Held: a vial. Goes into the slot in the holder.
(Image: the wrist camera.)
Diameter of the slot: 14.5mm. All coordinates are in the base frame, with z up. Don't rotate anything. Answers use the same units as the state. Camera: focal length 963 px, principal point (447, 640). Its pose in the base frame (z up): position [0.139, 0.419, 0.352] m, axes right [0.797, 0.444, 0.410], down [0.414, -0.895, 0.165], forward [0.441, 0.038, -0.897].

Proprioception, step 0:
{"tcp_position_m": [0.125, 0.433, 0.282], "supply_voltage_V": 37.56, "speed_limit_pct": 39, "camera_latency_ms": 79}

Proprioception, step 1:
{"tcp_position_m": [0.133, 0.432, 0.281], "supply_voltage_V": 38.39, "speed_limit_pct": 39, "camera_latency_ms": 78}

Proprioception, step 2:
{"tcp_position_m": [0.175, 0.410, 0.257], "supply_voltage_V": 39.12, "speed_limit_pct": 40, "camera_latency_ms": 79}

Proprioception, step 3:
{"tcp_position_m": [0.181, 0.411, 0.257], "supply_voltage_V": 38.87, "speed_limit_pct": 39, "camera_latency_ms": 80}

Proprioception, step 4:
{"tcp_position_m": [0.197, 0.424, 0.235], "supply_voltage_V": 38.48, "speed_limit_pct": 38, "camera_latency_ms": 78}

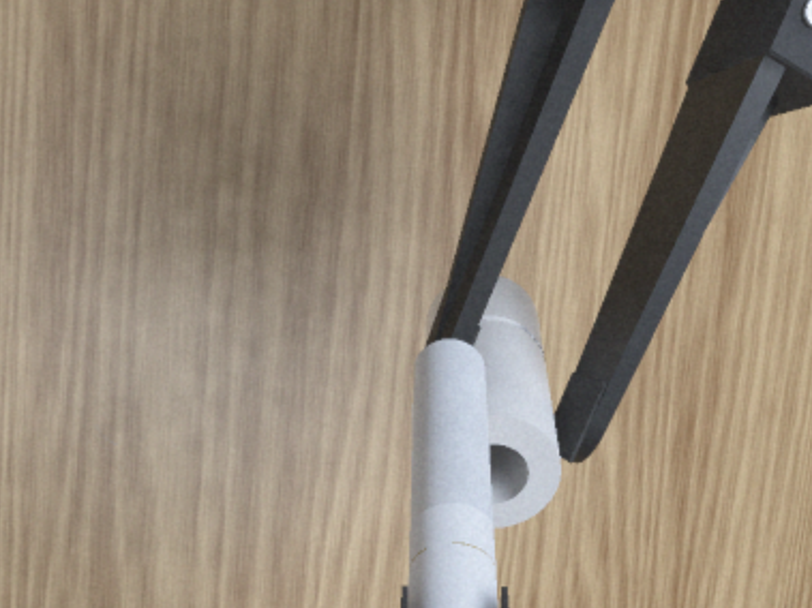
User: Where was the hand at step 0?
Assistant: [0.125, 0.433, 0.282]
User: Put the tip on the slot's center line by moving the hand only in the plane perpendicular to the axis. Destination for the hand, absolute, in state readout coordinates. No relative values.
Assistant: [0.221, 0.411, 0.223]
